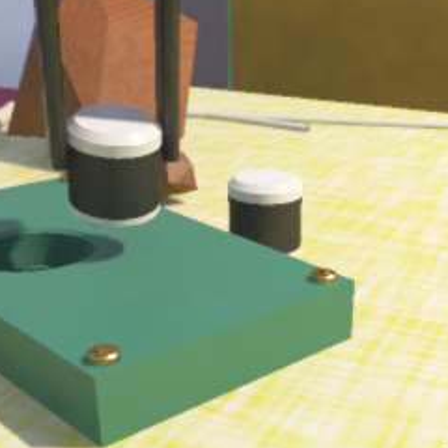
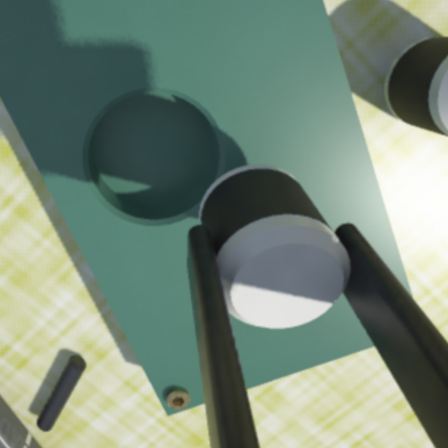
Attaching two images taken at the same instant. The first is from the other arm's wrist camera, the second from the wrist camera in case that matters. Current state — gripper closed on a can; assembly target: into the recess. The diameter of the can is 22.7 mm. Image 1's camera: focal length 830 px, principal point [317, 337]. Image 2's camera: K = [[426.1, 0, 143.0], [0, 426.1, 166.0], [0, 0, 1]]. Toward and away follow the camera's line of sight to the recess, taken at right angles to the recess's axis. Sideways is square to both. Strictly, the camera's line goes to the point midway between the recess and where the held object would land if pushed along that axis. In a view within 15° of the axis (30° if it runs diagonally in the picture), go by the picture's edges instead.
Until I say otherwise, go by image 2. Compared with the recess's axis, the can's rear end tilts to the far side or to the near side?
Far side

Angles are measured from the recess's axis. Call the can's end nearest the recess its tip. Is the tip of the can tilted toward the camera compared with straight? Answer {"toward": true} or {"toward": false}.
{"toward": true}

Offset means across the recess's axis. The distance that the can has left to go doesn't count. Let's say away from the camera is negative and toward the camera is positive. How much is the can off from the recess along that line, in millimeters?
-14.7 mm

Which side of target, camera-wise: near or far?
Far.
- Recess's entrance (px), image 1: [31, 248]
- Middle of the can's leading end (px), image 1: [114, 211]
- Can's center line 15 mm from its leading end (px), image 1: [114, 158]
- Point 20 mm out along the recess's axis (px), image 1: [22, 173]
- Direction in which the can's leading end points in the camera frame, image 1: [-0.14, 0.80, 0.58]
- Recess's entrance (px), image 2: [153, 160]
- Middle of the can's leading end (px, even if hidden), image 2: [249, 206]
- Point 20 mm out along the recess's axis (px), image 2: [154, 187]
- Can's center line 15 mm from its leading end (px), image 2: [269, 249]
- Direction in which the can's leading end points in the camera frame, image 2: [-0.02, -0.46, 0.89]
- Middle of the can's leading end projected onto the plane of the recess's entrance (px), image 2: [240, 190]
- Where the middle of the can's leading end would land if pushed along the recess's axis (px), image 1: [117, 249]

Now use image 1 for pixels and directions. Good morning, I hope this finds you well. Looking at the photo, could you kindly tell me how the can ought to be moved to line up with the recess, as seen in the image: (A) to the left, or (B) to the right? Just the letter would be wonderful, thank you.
A

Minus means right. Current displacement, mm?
-21.7 mm
